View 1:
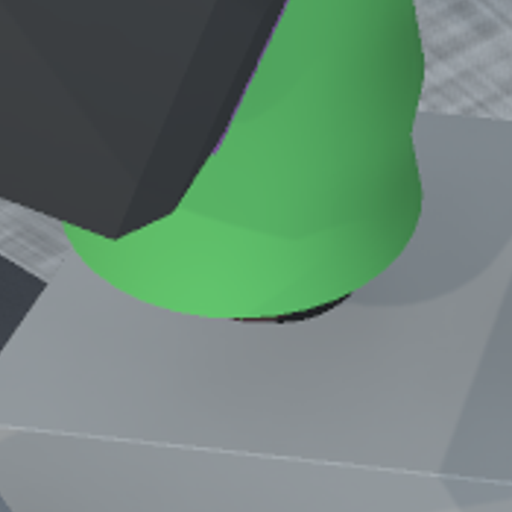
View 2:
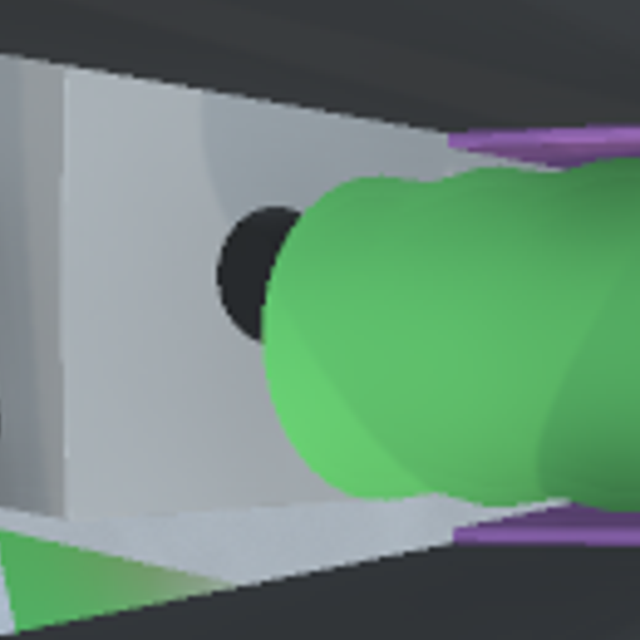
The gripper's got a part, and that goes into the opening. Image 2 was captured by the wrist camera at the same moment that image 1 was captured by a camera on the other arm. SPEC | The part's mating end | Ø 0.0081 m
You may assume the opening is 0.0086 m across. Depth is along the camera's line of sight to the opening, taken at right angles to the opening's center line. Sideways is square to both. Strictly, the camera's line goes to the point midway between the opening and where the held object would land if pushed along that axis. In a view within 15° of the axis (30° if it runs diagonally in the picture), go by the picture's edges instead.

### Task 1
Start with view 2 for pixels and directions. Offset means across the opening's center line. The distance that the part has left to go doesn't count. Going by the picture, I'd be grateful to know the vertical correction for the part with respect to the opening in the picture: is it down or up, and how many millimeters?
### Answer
Up, 3.9 mm

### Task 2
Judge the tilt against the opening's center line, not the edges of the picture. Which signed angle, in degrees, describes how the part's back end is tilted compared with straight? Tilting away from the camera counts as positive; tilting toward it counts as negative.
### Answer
+12°

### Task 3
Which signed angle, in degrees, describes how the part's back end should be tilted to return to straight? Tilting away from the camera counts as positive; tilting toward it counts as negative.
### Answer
-12°
